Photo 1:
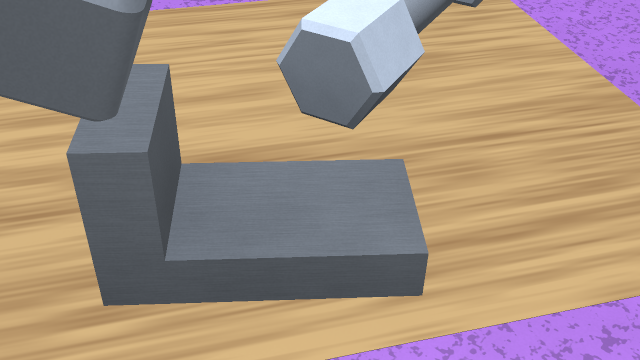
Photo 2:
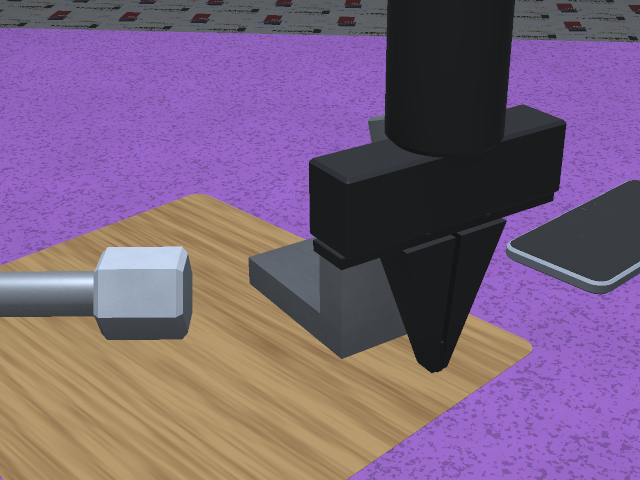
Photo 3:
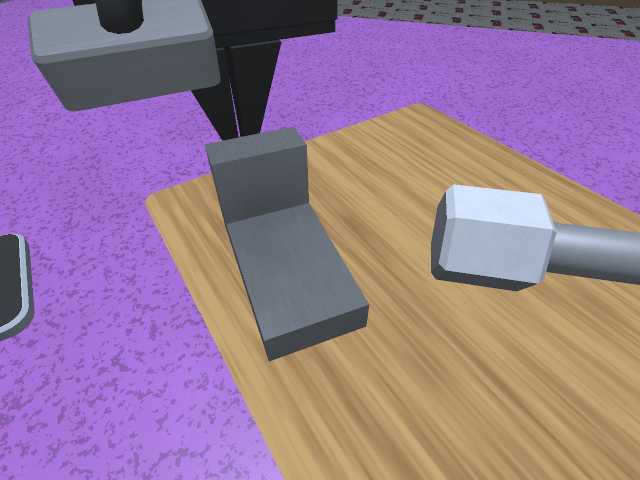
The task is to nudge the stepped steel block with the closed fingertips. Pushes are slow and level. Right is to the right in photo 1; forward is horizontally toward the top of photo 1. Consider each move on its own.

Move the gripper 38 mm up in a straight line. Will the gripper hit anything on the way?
No

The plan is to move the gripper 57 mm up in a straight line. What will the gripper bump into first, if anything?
Nothing

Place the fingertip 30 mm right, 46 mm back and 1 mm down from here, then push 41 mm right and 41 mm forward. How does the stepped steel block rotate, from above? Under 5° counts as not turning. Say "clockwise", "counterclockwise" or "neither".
clockwise
